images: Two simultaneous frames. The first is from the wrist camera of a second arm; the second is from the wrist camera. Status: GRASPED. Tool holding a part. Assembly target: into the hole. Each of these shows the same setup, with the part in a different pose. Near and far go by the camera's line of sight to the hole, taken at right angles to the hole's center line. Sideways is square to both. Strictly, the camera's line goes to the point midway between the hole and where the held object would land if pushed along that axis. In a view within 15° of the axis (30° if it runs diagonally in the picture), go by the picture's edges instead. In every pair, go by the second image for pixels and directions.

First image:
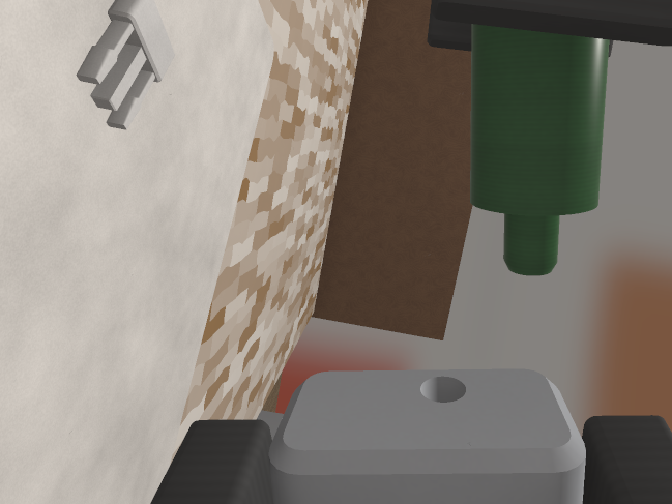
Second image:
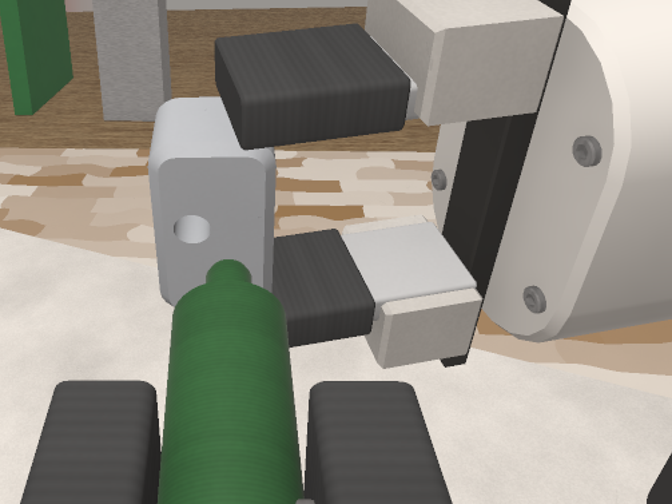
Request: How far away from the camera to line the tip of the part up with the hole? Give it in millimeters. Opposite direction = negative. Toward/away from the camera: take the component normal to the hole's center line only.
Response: 10.6
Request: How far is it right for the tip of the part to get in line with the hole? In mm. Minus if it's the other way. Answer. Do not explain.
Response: -5.8

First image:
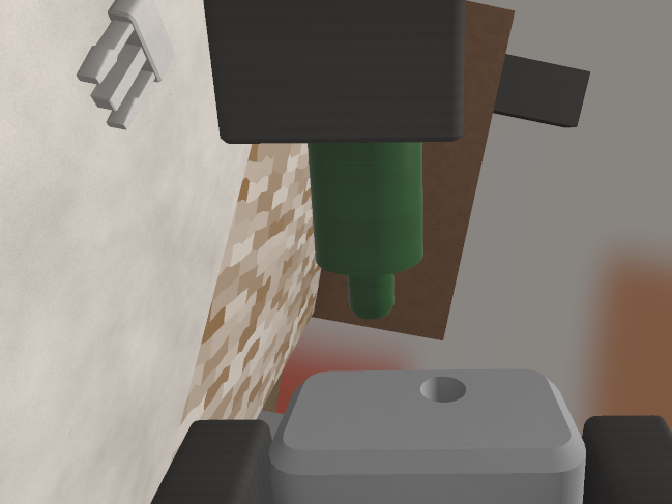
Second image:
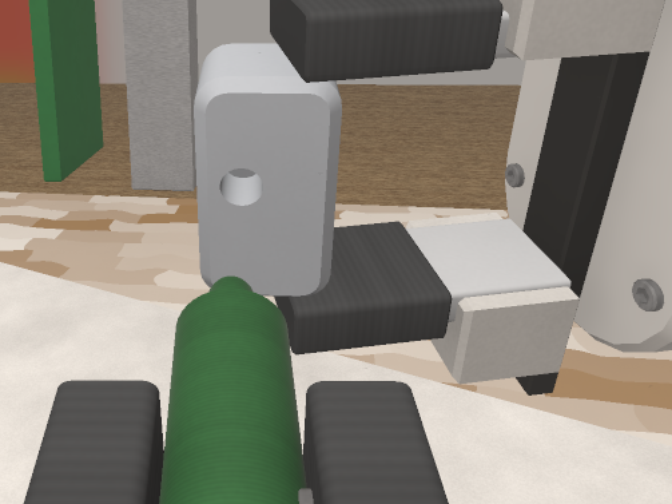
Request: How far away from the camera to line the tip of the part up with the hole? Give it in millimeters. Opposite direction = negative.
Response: -9.9
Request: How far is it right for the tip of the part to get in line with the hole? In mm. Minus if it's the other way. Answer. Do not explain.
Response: 0.7

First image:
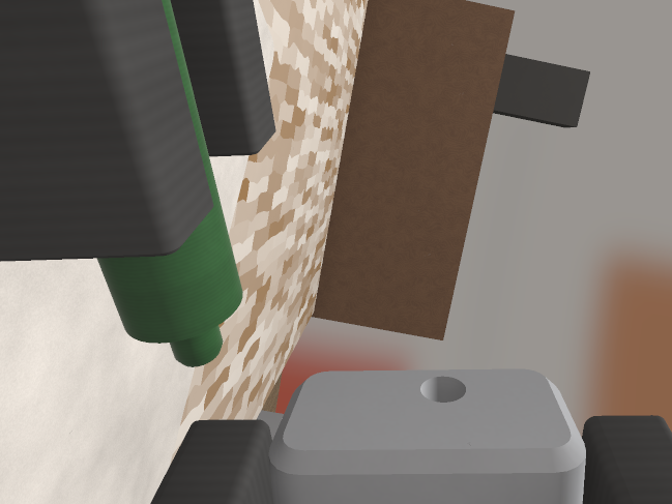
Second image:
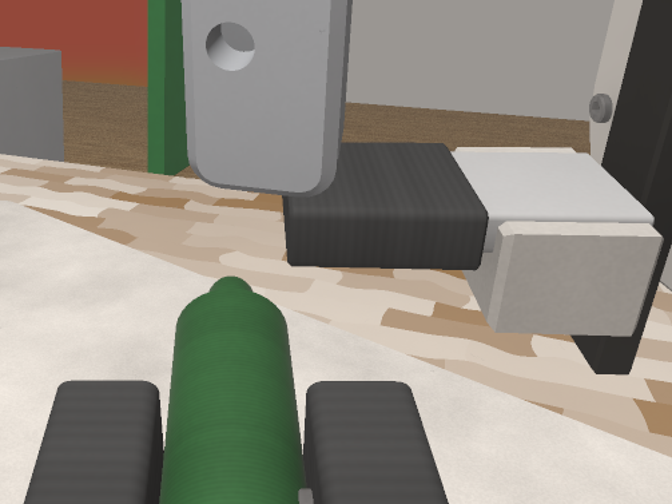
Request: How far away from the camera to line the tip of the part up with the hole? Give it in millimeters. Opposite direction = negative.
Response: -30.1
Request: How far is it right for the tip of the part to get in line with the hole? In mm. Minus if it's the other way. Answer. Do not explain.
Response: -14.5

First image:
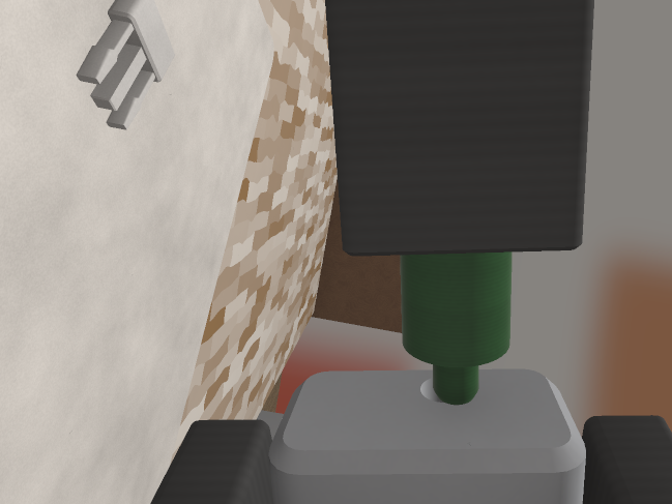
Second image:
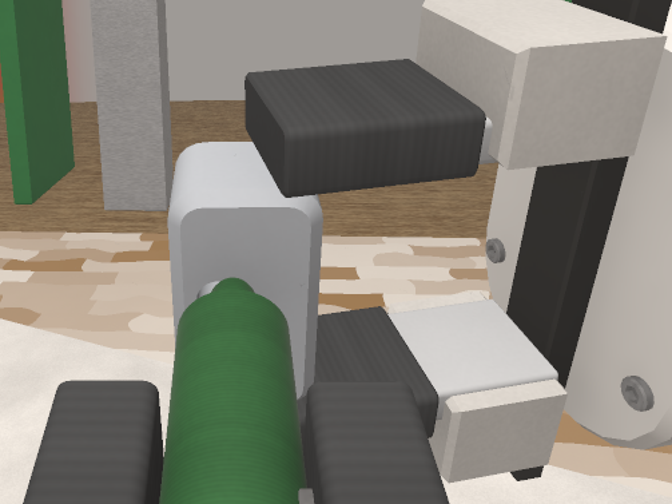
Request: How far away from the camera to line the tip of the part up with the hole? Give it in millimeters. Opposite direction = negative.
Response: 1.7
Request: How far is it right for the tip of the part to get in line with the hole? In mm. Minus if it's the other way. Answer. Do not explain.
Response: -1.9
